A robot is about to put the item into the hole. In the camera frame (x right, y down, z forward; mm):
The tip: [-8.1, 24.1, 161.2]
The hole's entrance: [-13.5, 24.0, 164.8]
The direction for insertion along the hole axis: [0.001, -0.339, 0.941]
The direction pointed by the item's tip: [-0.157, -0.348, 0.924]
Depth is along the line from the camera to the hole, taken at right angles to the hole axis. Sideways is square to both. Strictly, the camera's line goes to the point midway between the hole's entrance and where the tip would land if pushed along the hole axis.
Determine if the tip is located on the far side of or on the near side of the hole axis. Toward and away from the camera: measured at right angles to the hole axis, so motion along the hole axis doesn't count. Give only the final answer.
Near side
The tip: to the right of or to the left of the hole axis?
Right
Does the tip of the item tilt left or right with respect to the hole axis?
Left
